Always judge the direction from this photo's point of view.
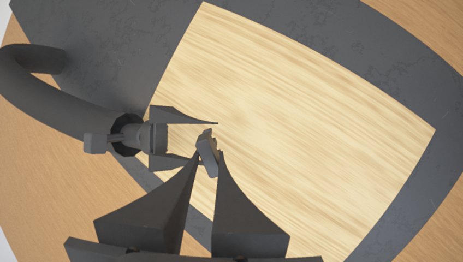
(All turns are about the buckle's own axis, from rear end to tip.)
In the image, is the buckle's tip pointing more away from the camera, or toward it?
away
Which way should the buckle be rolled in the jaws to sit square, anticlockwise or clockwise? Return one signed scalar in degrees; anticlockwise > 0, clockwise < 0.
-24
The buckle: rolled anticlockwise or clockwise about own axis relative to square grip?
anticlockwise
